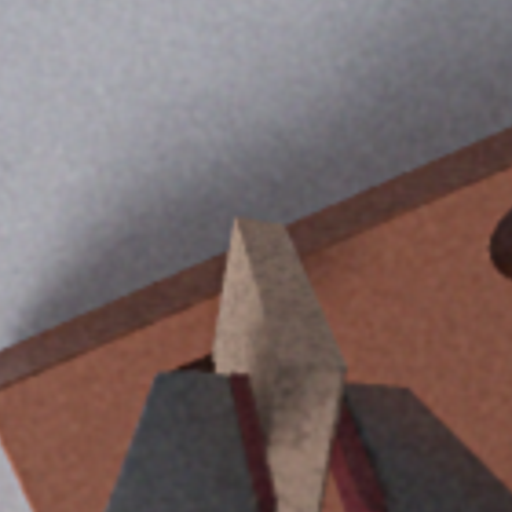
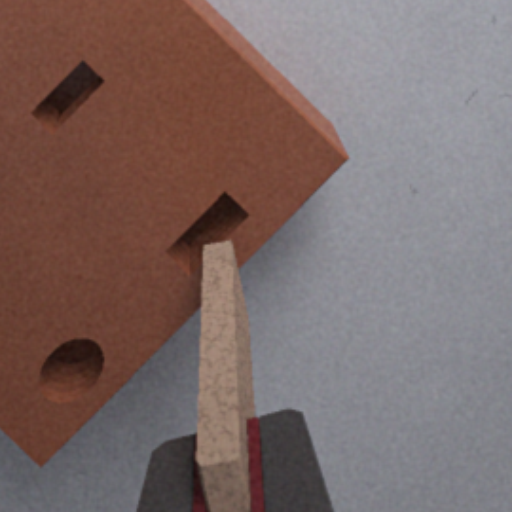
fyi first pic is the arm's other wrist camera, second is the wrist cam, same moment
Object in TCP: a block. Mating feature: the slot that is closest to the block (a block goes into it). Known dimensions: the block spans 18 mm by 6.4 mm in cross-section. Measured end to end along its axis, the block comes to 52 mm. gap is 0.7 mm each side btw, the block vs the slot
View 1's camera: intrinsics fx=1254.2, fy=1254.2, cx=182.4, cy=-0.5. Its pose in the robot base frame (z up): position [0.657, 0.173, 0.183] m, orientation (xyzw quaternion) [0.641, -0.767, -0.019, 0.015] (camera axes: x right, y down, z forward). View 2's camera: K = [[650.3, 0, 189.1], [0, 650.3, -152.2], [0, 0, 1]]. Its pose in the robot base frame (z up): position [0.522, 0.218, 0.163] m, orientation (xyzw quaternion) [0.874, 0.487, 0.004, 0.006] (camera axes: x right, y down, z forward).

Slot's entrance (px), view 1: (248, 368)
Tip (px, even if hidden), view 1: (247, 285)
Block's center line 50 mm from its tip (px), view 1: (294, 449)
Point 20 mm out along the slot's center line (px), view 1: (256, 426)
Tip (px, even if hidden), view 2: (226, 280)
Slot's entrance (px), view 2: (207, 233)
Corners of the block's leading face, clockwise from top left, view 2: (206, 245), (229, 241), (245, 315), (222, 319)
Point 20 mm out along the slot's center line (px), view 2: (210, 296)
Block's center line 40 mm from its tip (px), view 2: (229, 443)
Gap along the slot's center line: 0.4 mm
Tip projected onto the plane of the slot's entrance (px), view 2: (226, 279)
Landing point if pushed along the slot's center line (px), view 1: (247, 284)
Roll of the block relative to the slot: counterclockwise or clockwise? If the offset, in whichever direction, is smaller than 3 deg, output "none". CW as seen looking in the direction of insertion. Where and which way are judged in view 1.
Counterclockwise
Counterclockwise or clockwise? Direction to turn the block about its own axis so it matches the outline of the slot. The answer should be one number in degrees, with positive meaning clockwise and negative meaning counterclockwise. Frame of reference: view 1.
57
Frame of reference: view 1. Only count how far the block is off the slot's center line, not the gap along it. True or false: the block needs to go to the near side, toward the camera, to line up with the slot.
False
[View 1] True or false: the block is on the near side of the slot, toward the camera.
True
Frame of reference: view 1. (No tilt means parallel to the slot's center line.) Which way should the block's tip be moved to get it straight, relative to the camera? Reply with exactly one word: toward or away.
away
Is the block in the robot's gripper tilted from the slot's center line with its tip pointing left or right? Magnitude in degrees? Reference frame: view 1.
Left, 2 deg
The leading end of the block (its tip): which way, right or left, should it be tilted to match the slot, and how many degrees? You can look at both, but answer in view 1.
Right, 2°
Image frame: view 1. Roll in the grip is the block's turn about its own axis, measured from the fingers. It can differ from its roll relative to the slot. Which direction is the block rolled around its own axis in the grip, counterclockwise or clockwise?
Clockwise
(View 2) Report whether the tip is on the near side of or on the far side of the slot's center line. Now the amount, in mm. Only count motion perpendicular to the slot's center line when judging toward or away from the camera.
Far side, 10.7 mm
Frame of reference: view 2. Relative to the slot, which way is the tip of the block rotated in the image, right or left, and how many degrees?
Right, 2 degrees
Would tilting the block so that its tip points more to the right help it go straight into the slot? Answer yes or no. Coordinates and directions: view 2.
no
